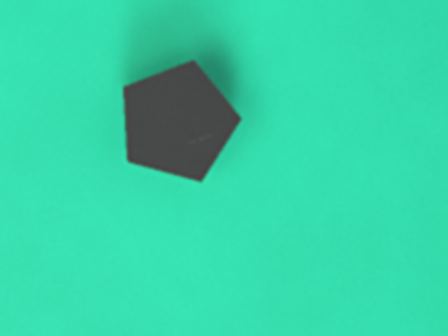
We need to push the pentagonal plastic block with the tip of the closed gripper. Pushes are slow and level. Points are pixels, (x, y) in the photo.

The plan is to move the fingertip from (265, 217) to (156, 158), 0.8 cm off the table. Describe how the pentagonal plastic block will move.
It slides, and turns clockwise by about 60° (seen from above).
